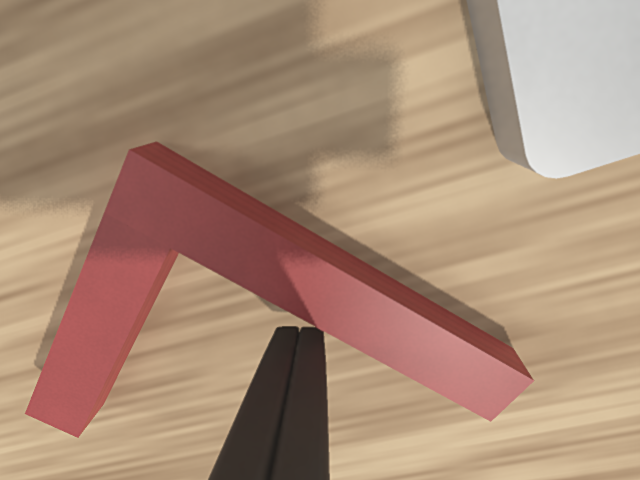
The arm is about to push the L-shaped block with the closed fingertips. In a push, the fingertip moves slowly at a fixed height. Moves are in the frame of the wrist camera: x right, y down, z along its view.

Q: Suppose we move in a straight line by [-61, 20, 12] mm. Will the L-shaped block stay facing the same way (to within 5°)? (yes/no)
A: no
